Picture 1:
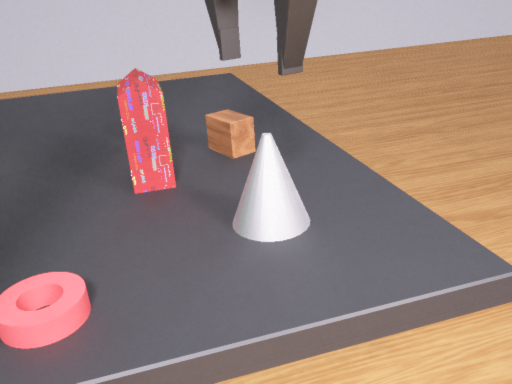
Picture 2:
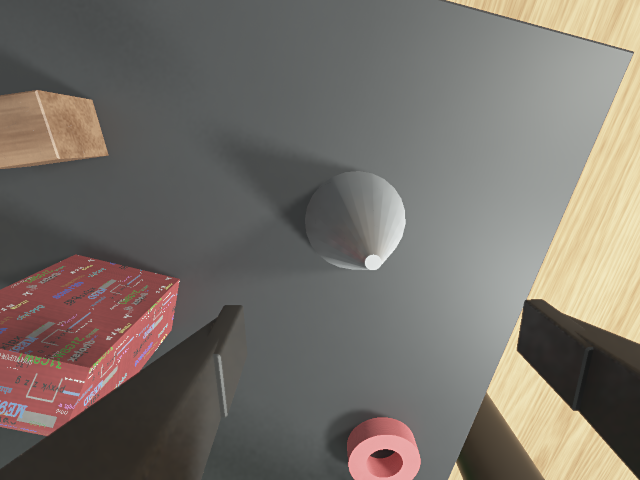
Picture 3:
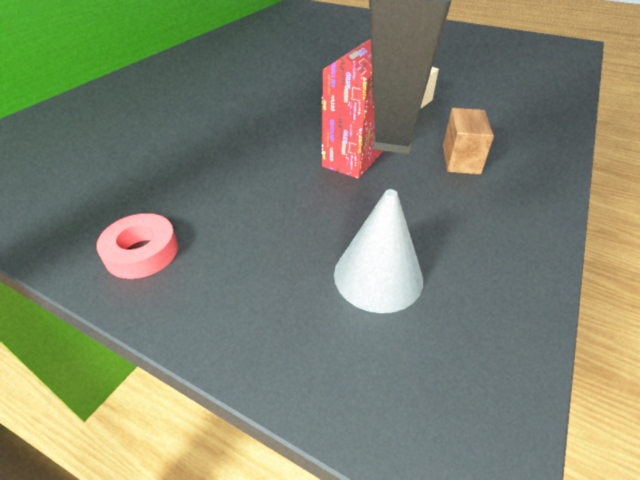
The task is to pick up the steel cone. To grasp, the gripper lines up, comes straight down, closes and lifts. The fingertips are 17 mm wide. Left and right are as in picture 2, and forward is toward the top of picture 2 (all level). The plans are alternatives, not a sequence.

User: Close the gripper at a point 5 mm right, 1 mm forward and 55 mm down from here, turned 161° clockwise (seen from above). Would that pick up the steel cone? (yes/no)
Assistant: no

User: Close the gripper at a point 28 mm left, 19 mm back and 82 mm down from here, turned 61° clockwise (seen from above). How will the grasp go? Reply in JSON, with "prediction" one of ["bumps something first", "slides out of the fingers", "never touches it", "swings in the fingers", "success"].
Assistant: {"prediction": "never touches it"}

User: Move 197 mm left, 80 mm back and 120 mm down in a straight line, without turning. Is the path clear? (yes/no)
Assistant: no

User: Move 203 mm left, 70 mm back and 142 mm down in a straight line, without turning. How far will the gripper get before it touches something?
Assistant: About 109 mm

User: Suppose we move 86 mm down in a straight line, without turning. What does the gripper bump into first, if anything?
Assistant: Nothing

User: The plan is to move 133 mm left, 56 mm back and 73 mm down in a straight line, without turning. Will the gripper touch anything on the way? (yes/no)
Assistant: yes
